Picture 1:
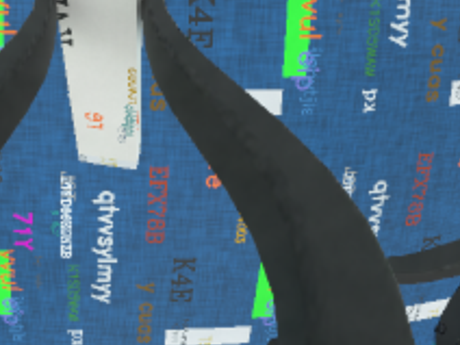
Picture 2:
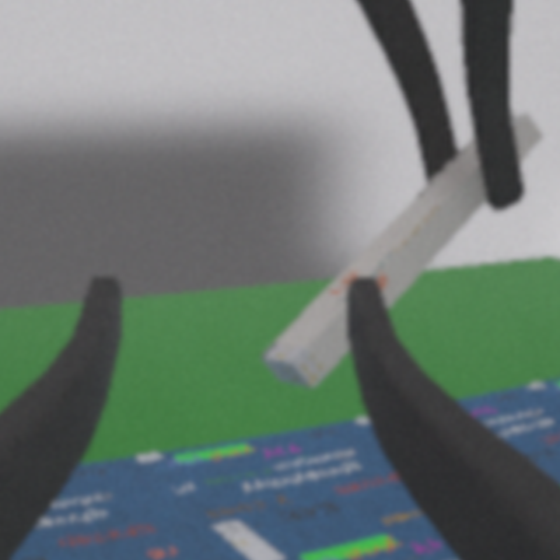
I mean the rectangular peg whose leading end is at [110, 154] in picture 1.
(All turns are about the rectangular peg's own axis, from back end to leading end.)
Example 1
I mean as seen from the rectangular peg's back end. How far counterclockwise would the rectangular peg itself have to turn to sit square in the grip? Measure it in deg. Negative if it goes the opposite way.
12
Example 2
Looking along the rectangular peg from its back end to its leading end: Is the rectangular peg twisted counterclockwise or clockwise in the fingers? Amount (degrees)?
clockwise, 12°
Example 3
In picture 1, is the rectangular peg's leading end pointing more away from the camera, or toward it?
away
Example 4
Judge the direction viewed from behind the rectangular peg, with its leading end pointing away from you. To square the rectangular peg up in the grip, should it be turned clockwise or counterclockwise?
counterclockwise
